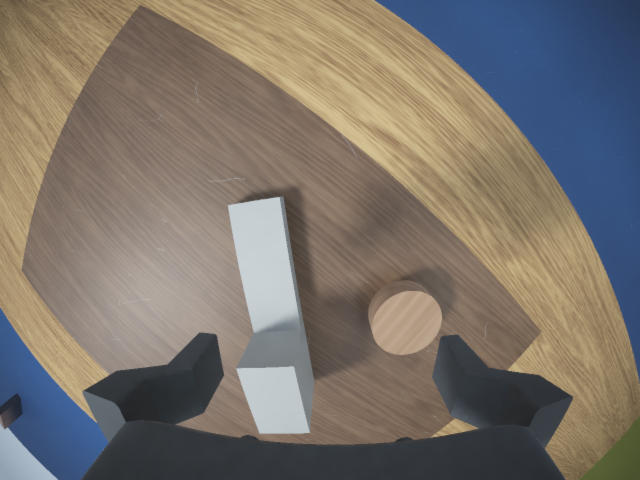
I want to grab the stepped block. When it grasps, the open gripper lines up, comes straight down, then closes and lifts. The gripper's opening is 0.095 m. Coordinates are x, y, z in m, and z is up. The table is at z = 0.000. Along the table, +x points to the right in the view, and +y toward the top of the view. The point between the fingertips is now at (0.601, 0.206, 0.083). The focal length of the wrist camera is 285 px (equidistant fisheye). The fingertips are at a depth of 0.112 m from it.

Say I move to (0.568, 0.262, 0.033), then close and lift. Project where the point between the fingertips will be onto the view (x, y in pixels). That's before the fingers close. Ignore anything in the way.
(269, 215)

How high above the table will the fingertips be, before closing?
0.033 m

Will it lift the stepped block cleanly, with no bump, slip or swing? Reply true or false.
false
